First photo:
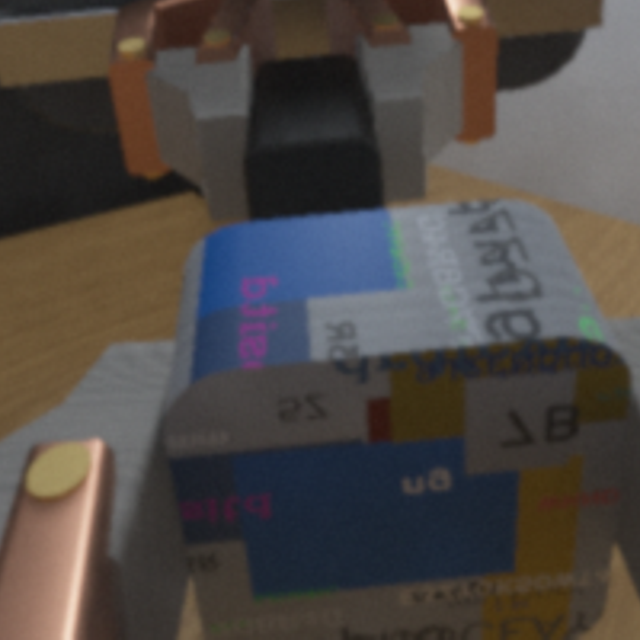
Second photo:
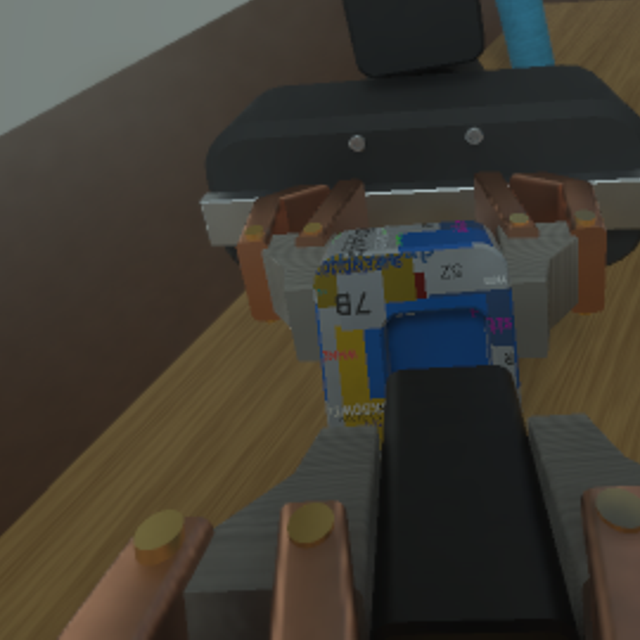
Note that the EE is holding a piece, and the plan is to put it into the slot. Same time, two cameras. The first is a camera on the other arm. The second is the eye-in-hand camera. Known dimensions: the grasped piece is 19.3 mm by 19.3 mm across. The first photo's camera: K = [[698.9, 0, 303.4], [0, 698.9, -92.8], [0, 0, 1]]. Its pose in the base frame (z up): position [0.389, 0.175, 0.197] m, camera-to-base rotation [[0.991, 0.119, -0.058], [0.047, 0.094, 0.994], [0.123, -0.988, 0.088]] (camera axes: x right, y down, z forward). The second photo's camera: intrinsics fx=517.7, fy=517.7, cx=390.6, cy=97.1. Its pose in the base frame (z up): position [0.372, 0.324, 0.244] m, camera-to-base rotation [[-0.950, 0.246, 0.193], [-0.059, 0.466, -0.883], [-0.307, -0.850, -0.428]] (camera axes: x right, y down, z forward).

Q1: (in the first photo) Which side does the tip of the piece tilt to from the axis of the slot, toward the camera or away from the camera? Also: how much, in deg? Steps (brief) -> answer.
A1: Tip at [316, 206]
30 mm back along its center line: [309, 111]
If it were straight, that would be at [305, 85]
The difference has a component of 24.9 px away from the camera
At about 4.72 px/mm, that's 24.9 / 4.72 = 5.3 mm
Its rear end leans asin(5.3 / 30) = 10° that way, so its tip points toward the camera
Final answer: Toward, 10 degrees
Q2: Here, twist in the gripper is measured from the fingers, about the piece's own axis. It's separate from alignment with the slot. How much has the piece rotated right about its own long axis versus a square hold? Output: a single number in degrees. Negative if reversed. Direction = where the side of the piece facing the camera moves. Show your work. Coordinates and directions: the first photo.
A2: Across its tip, its midline runs from [251, 212] to [380, 200]
Square in the fingers, that would run from [251, 212] to [380, 200]
So it's rolled about 0°
Final answer: 0
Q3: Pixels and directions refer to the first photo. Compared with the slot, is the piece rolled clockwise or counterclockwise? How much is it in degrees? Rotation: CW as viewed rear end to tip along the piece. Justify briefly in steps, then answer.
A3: Across its tip, its midline runs from [251, 212] to [380, 200]
Matched to the slot, that would run from [251, 211] to [380, 201]
So it's rolled about 1° clockwise
Final answer: Clockwise, 1 degree
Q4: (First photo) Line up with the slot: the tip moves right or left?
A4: Right
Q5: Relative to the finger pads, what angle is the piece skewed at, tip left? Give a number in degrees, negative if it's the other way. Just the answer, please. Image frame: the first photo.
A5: 1
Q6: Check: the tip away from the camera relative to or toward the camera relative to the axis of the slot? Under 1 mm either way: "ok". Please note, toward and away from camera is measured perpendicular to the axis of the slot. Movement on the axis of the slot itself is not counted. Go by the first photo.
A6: Toward
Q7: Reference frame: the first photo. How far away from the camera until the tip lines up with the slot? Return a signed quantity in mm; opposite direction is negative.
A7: 4.2
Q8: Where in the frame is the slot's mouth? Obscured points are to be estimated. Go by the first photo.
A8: [341, 378]
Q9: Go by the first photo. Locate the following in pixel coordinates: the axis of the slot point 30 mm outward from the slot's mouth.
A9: [321, 189]
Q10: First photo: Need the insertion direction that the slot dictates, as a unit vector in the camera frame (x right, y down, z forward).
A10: [0.05, 0.33, -0.94]
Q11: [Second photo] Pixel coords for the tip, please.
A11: [451, 417]
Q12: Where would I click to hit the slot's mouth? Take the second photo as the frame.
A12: [439, 364]
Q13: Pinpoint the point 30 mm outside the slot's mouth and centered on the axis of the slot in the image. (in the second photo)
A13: [451, 485]
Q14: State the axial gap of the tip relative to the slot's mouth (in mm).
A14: 21.9 mm
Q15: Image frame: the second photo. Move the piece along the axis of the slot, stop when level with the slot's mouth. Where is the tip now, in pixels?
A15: [443, 343]
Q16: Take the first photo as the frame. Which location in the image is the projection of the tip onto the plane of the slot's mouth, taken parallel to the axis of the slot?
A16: [329, 351]
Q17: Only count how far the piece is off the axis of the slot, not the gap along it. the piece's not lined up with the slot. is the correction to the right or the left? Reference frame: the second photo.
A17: to the left
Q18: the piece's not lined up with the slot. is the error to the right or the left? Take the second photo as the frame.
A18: to the right
